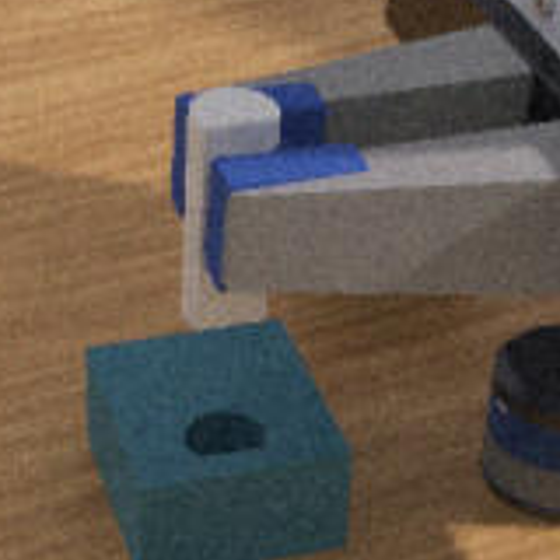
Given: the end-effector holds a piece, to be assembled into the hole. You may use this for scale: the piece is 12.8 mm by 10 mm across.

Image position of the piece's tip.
[223, 312]

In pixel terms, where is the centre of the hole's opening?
[226, 435]

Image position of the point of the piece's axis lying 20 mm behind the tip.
[229, 203]

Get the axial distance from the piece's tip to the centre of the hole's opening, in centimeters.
2.63

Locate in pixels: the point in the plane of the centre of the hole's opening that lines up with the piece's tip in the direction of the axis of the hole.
[219, 449]

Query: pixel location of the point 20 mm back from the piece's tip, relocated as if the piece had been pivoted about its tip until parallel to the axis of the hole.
[226, 199]

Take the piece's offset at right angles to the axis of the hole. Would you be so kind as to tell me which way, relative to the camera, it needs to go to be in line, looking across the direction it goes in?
Away from the camera

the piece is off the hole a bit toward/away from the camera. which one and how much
toward, 3.4 mm

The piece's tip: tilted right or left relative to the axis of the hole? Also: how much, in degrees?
1° left

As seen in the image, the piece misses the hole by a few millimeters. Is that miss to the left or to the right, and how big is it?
To the left, 1.0 mm

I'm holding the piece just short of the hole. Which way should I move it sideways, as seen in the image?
Right.

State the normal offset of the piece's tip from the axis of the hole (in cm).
0.35
